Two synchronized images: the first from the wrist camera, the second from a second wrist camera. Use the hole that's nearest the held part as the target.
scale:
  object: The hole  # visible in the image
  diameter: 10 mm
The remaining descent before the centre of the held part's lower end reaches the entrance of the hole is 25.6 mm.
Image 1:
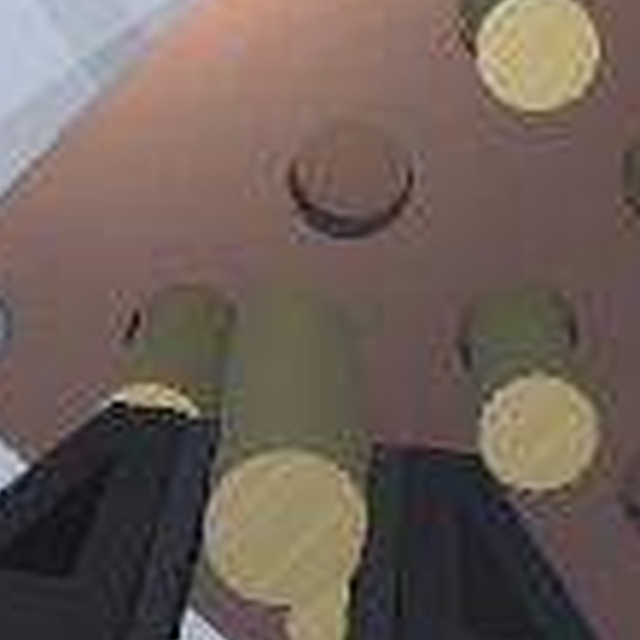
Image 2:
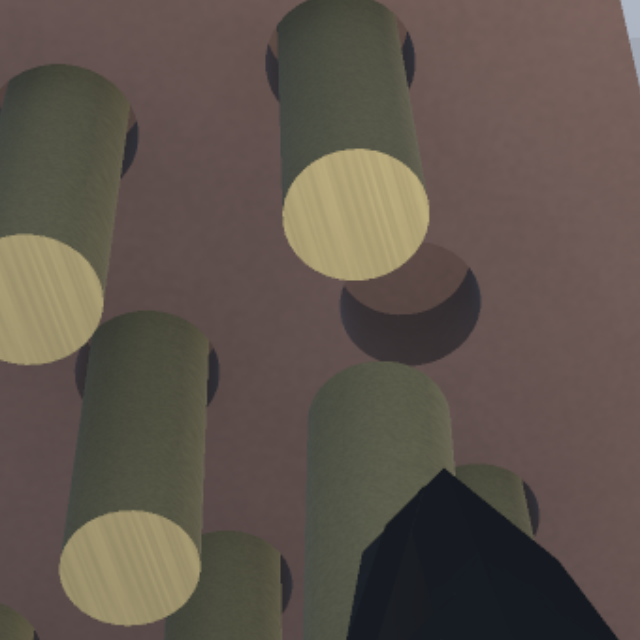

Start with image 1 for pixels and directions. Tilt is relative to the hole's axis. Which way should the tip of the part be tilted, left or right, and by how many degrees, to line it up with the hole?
Right, 3 degrees

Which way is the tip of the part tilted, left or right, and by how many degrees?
Left, 3 degrees

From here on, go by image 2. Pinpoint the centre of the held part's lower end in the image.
(379, 421)

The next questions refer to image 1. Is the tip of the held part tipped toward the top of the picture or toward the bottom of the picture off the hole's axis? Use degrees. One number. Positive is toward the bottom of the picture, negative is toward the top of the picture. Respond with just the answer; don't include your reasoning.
-1

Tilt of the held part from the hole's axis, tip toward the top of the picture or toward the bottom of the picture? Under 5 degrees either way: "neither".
neither

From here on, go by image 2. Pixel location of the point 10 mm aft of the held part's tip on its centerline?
(382, 522)

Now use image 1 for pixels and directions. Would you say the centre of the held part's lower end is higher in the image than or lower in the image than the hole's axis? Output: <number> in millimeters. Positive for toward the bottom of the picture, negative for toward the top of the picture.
+6

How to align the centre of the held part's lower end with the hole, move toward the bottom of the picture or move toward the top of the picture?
Up

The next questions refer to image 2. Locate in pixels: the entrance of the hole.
(410, 304)

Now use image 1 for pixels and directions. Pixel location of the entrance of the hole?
(350, 178)

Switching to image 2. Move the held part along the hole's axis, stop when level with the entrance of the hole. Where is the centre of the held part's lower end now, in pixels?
(359, 230)

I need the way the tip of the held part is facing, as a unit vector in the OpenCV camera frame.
[-0.12, -0.44, 0.89]

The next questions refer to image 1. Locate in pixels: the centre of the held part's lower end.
(292, 344)

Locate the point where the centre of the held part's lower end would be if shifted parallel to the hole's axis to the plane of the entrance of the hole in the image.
(310, 253)

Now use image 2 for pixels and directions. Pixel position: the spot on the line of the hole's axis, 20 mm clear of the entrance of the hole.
(432, 454)

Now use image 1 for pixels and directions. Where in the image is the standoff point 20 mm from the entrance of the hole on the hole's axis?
(342, 235)

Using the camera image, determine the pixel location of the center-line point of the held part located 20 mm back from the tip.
(289, 449)
